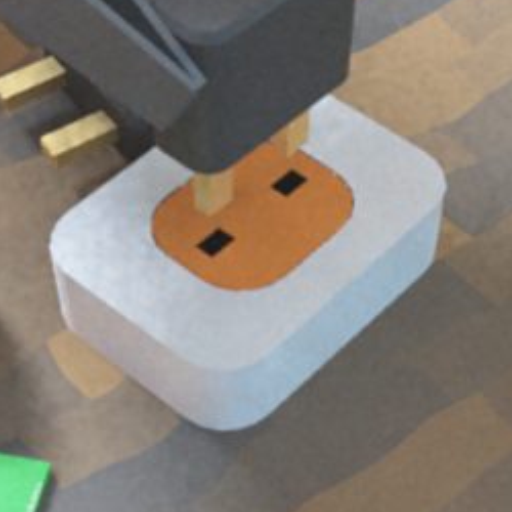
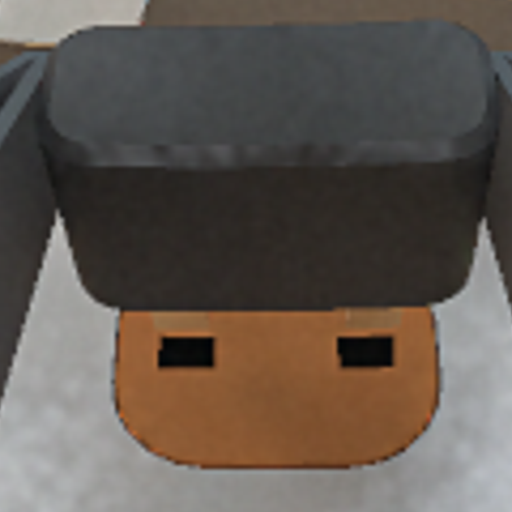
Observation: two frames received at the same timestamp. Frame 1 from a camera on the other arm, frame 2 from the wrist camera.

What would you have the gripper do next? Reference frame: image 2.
It's lined up and straight, so push it straight in.
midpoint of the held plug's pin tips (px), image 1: [252, 175]
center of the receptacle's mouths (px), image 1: [252, 212]
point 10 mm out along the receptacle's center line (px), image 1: [252, 175]
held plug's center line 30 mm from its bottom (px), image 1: [255, 48]
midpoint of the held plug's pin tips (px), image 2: [277, 318]
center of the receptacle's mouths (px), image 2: [276, 353]
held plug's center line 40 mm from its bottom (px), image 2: [269, 126]
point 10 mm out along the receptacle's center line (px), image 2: [277, 319]
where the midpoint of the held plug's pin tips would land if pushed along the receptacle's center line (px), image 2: [277, 353]
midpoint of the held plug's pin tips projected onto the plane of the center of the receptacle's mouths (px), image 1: [252, 212]
